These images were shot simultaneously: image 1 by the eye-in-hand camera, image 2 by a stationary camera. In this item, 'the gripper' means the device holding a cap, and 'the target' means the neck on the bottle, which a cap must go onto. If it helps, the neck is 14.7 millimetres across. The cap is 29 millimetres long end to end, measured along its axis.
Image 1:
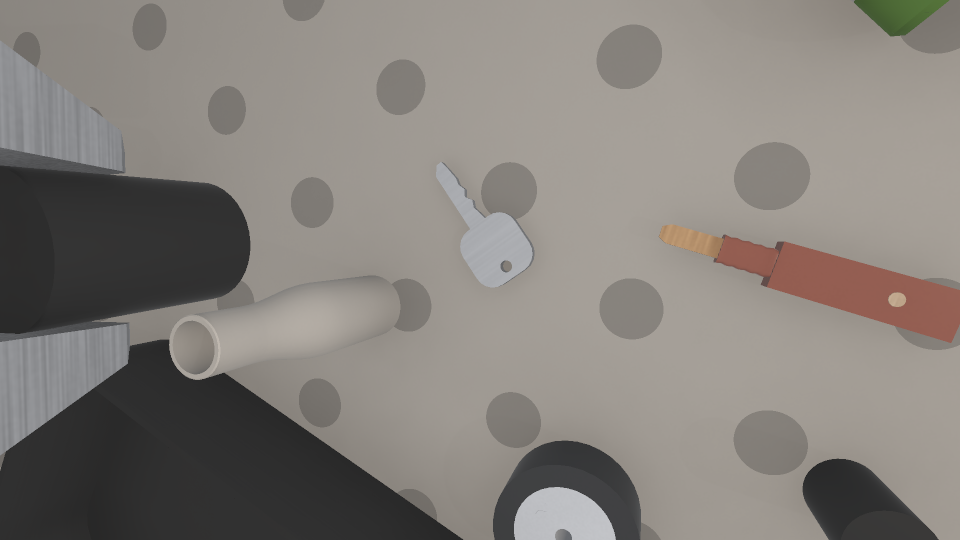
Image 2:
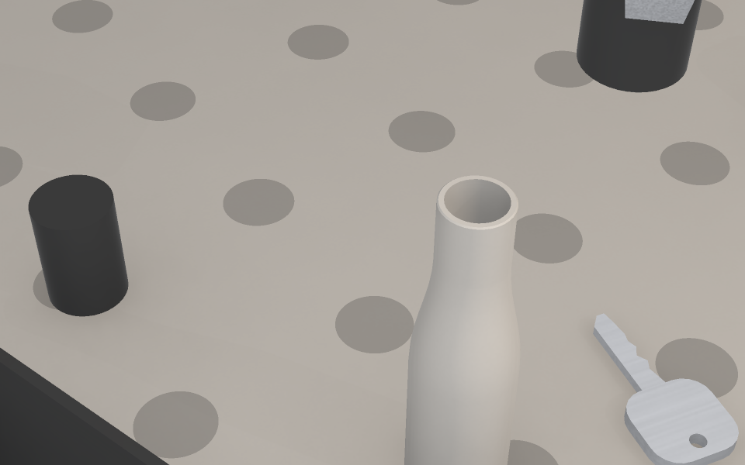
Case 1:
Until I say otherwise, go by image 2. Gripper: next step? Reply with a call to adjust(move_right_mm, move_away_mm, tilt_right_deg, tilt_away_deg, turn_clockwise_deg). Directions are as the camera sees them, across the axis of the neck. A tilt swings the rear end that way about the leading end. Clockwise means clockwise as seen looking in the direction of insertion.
adjust(-23.9, -23.1, 0, 2, 0)
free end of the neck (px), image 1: (193, 347)
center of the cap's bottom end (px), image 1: (204, 241)
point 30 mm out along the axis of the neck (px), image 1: (38, 383)
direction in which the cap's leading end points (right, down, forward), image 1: [0.31, -0.09, 0.95]
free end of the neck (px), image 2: (477, 200)
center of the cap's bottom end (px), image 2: (631, 58)
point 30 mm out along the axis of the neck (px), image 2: (489, 63)
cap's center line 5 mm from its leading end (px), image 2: (635, 36)
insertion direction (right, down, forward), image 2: [-0.01, 0.73, 0.68]
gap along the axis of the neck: 0.0182 m
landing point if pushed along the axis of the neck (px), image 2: (617, 137)
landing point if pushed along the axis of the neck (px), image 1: (278, 241)
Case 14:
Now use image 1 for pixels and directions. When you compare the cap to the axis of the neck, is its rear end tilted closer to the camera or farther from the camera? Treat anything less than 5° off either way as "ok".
ok
